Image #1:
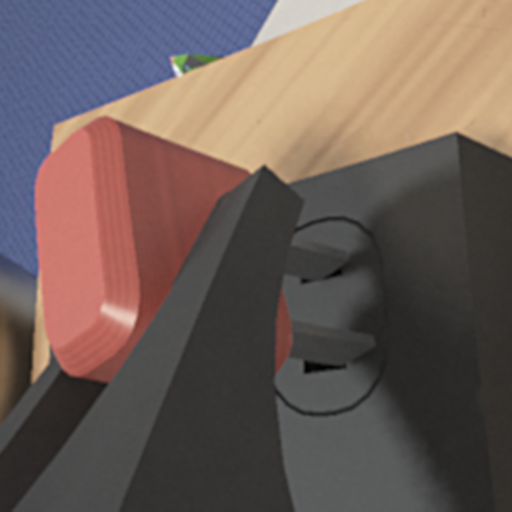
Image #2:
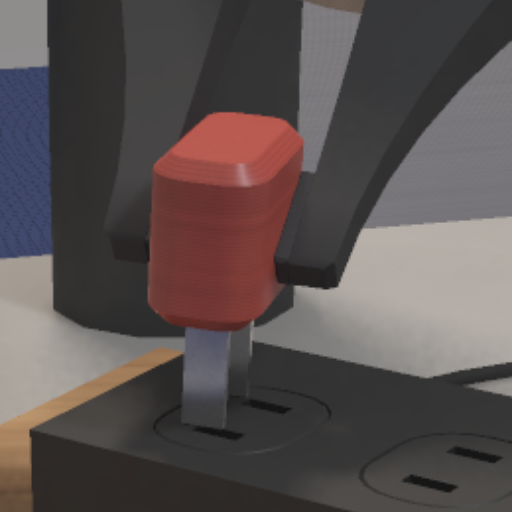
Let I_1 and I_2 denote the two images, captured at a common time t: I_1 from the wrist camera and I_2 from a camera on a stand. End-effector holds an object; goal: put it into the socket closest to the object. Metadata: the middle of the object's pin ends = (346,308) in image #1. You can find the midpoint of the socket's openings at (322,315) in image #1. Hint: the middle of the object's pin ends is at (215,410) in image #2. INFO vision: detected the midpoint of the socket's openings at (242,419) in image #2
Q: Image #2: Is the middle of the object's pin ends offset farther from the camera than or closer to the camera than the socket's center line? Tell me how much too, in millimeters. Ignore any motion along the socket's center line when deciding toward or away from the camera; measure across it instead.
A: 2.4 mm farther
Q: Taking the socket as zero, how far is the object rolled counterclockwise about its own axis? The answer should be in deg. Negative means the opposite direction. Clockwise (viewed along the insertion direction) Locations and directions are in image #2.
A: 18
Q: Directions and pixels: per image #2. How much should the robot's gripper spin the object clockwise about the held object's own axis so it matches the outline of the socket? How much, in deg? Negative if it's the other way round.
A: 18
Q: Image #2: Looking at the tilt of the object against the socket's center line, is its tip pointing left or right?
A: left
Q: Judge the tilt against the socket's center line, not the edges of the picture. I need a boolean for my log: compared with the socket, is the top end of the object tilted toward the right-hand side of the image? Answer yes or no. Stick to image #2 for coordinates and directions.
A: yes
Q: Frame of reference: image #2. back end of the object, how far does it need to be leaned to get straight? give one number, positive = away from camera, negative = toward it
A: +2°
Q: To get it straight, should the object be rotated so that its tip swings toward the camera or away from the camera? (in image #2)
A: Toward the camera
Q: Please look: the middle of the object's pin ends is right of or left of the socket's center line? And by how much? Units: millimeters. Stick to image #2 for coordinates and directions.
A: 4.0 mm left
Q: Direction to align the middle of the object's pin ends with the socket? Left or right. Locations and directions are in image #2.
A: right
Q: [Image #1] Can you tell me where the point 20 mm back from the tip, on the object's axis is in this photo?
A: (224,280)
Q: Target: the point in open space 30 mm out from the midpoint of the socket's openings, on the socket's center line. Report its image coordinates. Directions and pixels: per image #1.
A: (141,269)
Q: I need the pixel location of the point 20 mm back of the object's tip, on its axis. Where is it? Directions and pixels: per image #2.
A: (222,281)
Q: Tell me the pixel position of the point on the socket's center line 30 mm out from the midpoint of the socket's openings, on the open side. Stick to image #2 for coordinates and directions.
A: (244,219)
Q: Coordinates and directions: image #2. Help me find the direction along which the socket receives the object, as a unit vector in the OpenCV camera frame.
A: [0.02, 0.89, 0.46]
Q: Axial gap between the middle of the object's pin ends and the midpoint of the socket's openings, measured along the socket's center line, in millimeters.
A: 0.5 mm
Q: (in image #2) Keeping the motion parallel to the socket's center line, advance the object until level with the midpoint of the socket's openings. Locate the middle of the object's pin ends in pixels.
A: (215,413)
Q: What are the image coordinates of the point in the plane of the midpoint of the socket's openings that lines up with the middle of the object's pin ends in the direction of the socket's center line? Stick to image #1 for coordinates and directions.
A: (348,308)
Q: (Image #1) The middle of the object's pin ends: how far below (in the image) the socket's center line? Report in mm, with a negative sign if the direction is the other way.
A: -1.7
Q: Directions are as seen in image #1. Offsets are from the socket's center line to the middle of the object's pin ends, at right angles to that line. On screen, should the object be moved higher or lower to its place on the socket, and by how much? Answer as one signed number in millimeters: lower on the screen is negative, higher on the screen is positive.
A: -1.7 mm
